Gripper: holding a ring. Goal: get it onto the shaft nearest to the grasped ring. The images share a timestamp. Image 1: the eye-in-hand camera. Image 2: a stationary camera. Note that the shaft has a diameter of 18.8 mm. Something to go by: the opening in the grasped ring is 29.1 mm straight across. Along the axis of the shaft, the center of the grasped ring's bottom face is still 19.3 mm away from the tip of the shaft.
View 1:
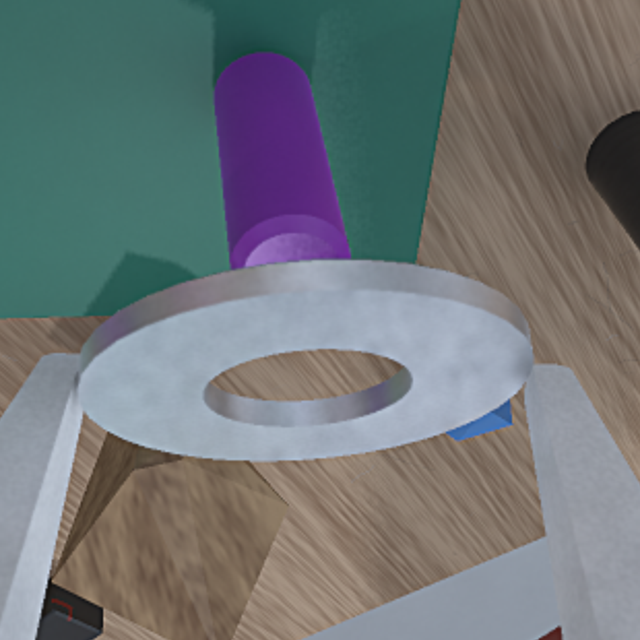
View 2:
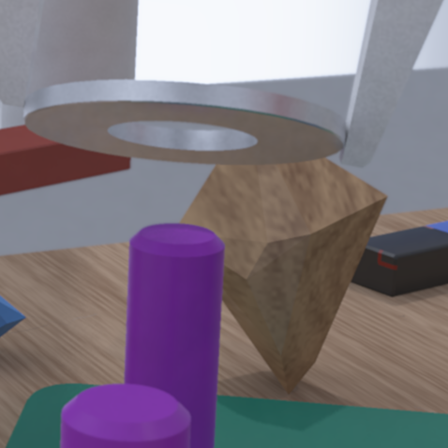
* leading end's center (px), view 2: (182,136)

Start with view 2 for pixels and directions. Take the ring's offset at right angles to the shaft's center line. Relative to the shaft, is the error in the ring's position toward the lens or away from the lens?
Away from the lens

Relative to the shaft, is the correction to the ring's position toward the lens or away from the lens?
Toward the lens
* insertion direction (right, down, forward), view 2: [-0.02, 0.97, 0.25]
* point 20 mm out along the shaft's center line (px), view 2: (181,134)
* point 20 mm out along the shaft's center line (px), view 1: (307,361)
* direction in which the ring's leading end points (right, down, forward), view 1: [-0.08, -0.90, 0.43]
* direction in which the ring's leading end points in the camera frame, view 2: [-0.09, 0.98, -0.15]
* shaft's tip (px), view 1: (292,271)
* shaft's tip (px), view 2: (177,233)
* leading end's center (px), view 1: (306,364)
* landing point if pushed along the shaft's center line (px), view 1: (291,277)

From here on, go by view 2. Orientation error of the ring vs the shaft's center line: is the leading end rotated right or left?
left

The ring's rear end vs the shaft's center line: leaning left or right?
right
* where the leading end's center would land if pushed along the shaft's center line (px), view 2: (177,231)

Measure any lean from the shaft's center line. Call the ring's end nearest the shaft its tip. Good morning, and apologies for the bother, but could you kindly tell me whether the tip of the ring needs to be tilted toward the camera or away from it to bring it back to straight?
Away

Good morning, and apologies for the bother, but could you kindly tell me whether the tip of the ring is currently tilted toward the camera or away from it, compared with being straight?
Toward
